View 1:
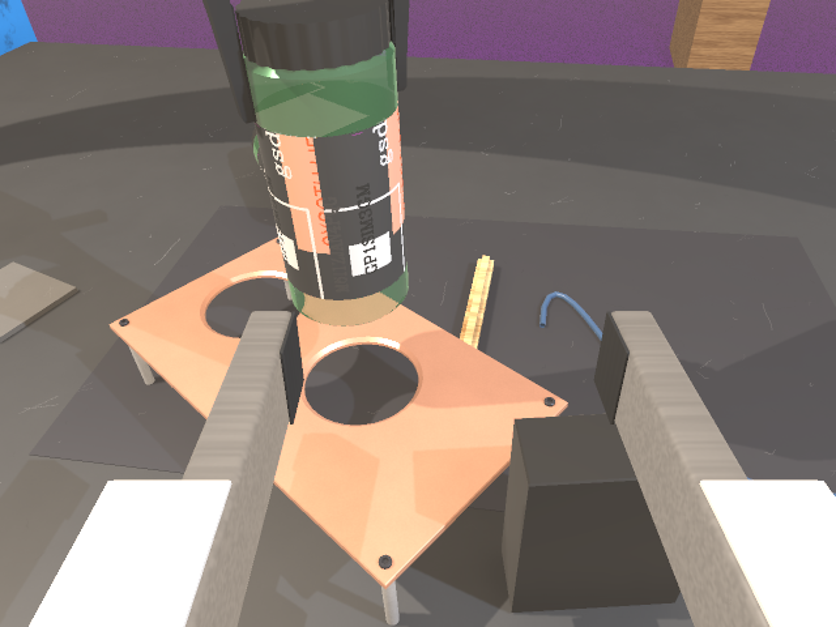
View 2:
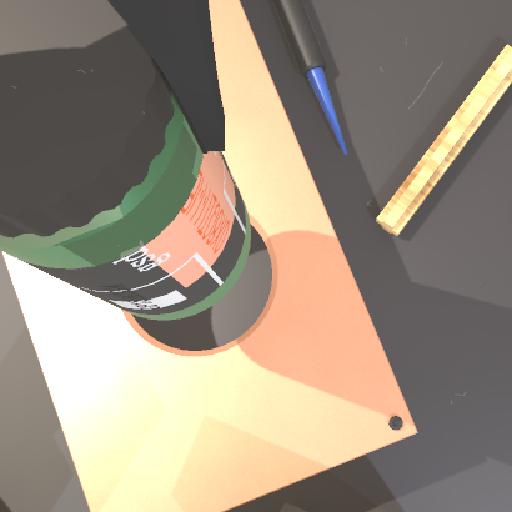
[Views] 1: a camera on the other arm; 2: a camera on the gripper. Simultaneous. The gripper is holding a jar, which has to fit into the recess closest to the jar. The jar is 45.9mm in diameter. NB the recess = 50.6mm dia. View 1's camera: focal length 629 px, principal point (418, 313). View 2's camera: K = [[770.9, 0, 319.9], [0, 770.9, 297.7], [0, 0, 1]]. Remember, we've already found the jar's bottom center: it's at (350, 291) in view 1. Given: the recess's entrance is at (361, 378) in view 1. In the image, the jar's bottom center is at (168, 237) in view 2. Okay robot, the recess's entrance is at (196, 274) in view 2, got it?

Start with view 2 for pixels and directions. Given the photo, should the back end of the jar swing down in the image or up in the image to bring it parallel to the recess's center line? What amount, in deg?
0°

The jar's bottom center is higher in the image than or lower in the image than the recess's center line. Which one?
higher

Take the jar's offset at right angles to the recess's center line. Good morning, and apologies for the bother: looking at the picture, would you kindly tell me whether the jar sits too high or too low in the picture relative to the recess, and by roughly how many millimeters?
Too high, by 1.6 mm

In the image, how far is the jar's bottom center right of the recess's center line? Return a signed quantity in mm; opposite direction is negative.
0.8

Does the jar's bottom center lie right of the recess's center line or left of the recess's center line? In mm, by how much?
right, 0.8 mm
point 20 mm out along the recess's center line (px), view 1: (356, 344)
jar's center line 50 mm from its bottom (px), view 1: (335, 176)
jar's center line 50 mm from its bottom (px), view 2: (115, 183)
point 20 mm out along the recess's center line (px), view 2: (184, 263)
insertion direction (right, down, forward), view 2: [0.02, 0.15, 0.99]
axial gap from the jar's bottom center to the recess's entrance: 47.2 mm
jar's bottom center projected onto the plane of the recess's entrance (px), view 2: (198, 270)
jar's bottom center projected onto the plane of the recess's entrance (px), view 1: (361, 375)
